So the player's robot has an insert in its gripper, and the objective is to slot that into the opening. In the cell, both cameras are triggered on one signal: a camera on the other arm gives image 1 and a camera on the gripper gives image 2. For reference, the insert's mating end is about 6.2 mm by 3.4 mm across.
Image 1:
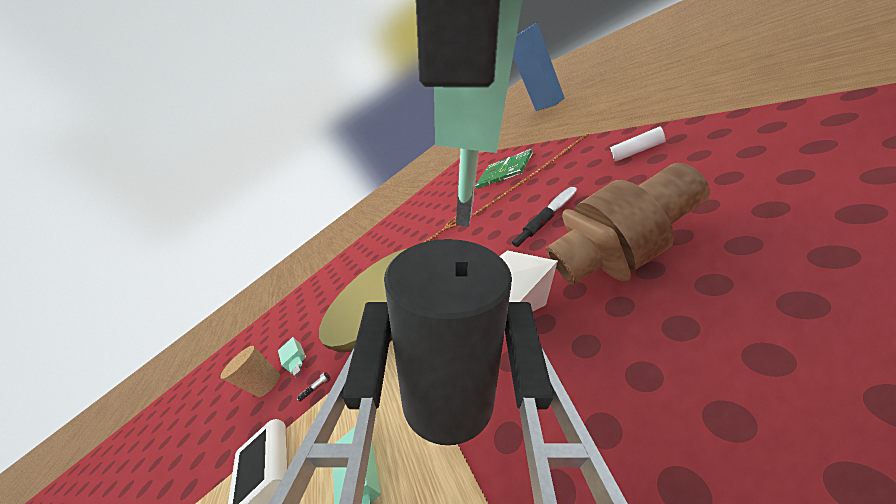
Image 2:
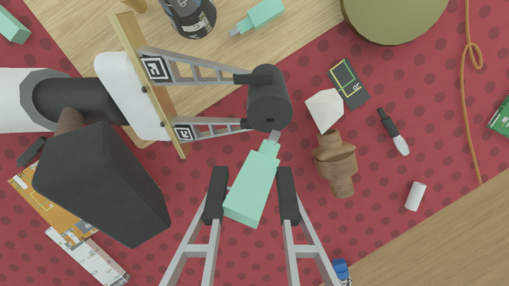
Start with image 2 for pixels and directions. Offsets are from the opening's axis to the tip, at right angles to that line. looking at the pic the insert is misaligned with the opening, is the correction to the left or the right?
to the left
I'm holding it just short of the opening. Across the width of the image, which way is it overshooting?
To the right.
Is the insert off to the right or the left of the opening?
It's off to the right.
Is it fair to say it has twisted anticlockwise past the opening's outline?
No
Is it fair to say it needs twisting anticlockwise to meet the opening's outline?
Yes
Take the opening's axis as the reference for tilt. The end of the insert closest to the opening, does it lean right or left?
It leans right.
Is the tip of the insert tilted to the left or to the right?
The tip is tilted to the right.
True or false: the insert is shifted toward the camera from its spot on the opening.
False
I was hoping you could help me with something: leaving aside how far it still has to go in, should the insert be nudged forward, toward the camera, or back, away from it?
forward
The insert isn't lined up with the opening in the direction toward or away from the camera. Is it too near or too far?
Too far
